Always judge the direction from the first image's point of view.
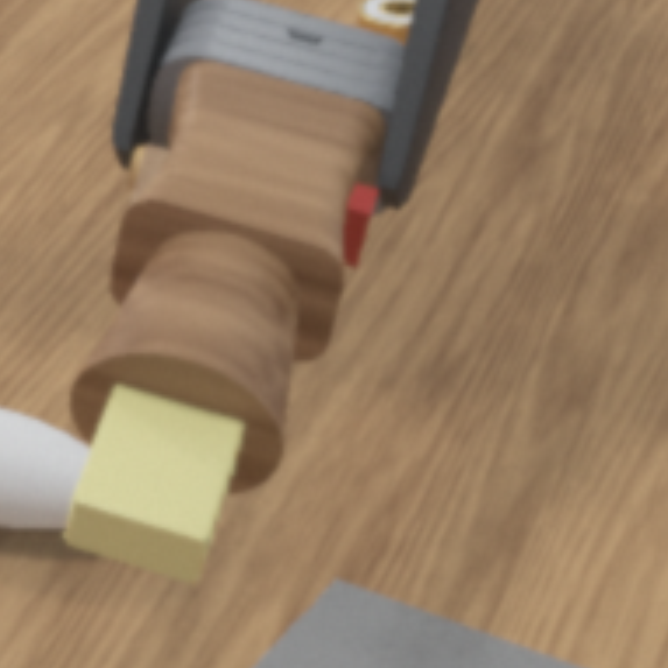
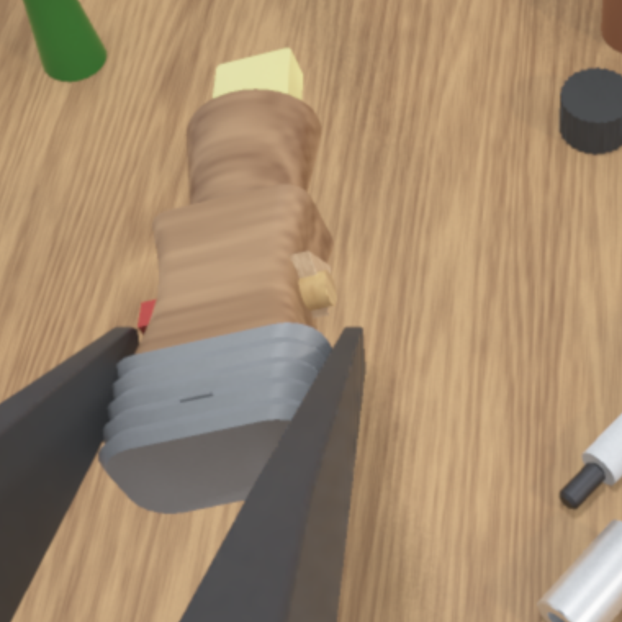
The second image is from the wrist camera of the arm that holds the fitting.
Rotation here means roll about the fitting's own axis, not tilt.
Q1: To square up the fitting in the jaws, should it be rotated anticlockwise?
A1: Yes

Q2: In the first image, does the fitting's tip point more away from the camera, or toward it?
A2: Toward
